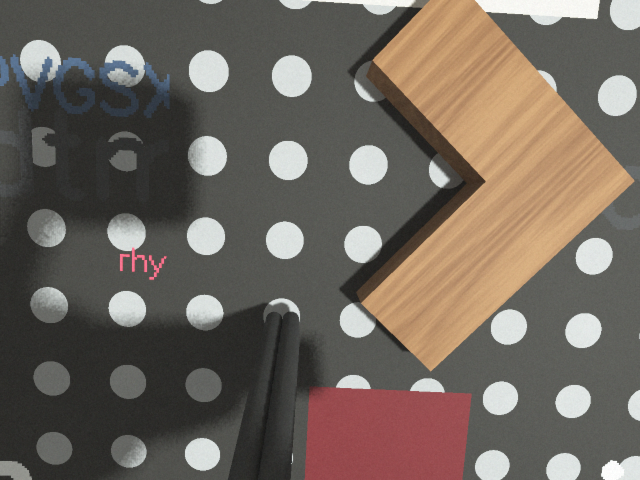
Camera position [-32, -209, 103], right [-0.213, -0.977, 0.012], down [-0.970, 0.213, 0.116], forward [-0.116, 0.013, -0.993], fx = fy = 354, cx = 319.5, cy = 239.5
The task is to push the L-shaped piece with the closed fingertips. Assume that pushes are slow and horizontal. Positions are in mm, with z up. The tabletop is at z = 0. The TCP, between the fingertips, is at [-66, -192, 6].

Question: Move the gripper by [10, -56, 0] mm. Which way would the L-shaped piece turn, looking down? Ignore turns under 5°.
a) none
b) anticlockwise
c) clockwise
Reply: b
